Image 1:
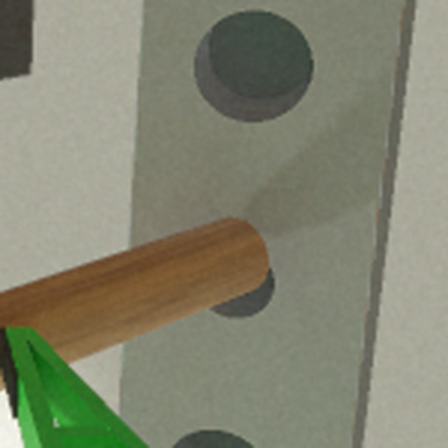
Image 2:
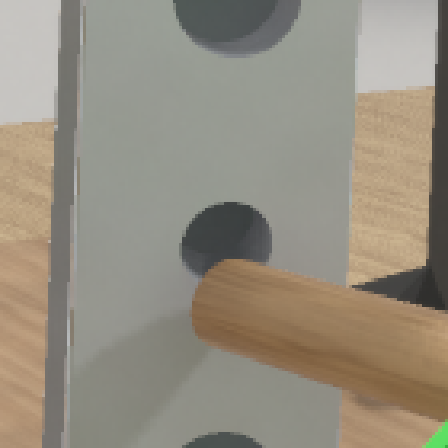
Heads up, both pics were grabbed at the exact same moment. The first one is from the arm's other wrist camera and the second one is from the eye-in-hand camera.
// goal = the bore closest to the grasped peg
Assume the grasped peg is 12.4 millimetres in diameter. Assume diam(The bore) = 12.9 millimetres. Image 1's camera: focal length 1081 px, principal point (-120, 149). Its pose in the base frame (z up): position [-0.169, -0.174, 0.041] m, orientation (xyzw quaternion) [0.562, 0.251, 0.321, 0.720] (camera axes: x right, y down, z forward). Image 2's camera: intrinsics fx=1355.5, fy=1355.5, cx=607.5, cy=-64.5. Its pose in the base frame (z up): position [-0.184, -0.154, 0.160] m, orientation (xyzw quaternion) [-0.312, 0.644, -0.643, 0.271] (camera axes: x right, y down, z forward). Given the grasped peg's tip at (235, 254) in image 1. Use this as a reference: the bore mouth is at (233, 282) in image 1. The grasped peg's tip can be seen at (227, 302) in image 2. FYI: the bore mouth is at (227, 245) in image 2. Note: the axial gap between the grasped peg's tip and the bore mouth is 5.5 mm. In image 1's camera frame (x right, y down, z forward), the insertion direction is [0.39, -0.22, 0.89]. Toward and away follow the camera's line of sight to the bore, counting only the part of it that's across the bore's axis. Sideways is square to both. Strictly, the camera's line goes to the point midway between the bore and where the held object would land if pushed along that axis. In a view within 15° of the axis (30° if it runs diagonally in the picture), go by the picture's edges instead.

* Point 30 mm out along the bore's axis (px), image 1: (214, 351)
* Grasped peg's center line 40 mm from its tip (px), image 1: (59, 319)
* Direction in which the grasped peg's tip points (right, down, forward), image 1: [0.81, -0.17, 0.56]
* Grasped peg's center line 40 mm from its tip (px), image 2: (431, 362)
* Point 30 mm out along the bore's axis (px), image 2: (254, 306)
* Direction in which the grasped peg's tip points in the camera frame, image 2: [-0.80, -0.02, 0.60]
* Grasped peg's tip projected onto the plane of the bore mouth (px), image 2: (223, 291)
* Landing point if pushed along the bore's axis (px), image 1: (238, 244)

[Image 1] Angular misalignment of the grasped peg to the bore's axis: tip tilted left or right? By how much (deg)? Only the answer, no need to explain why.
Right, 30°

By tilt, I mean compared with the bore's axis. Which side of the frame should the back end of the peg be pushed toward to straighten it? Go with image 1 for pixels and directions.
Right

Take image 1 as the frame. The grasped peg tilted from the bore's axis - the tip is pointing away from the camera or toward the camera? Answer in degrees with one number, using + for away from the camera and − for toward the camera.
-8

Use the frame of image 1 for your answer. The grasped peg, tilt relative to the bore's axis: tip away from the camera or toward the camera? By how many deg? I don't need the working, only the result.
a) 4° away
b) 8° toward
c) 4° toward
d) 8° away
b

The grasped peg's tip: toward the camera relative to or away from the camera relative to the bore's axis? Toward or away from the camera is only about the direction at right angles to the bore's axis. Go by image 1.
Toward

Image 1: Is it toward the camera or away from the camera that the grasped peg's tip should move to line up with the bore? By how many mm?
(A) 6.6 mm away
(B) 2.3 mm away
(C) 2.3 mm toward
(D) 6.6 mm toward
A

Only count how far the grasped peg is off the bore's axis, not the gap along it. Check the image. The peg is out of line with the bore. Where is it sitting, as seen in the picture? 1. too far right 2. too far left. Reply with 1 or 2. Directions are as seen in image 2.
2

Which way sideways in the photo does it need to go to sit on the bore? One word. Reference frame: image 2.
right

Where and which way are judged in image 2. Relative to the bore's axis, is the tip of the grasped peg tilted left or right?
Left

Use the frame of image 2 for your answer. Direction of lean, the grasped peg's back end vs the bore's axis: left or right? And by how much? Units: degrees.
Right, 29°
